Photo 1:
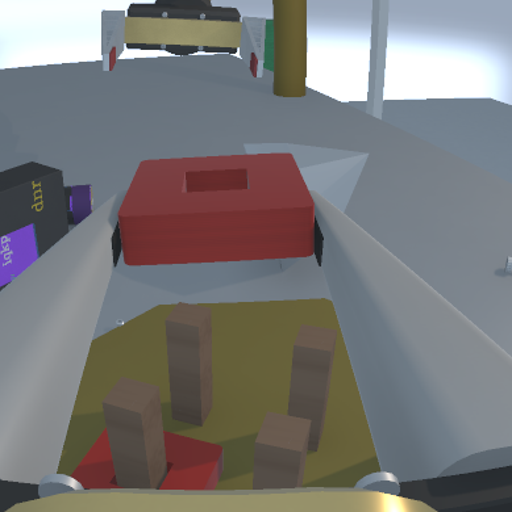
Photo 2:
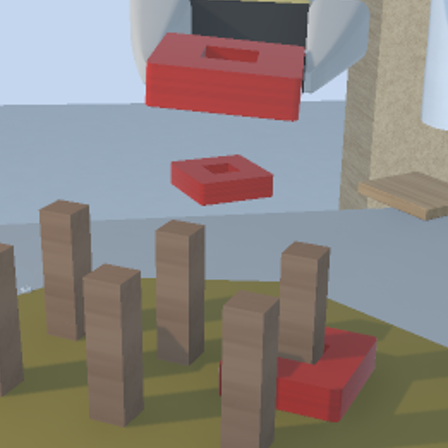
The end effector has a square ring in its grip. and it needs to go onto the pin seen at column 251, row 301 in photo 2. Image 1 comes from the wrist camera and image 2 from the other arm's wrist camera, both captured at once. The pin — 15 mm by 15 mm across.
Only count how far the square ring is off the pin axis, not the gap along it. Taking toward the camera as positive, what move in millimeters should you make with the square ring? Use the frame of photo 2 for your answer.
42.4 mm

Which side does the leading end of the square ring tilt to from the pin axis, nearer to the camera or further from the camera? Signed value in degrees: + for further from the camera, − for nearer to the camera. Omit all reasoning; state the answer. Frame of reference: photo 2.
2

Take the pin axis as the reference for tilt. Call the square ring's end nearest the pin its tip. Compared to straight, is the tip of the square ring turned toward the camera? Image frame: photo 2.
No
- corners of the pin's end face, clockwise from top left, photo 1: (179, 301), (211, 308), (198, 326), (165, 319)
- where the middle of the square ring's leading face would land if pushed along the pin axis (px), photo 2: (225, 255)
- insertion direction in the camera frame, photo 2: [-0.05, 0.90, 0.42]
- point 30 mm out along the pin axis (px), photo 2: (254, 218)
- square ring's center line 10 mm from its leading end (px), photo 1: (216, 193)
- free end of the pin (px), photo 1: (188, 313)
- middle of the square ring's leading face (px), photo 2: (227, 95)
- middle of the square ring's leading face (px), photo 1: (218, 224)
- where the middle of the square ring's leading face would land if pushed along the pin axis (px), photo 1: (219, 377)

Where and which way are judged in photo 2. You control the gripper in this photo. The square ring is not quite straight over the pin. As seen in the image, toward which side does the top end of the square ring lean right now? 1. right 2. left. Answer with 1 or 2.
1

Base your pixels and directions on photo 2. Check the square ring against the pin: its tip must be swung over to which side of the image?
Right
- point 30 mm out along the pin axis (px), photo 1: (186, 251)
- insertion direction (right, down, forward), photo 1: [-0.01, 0.93, 0.37]

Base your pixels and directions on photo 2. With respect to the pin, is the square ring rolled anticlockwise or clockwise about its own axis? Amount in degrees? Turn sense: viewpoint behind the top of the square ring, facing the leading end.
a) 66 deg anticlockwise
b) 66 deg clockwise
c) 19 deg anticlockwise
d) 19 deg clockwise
c
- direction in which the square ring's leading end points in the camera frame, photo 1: [0.05, 0.94, 0.34]
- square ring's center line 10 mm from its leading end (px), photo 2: (229, 66)
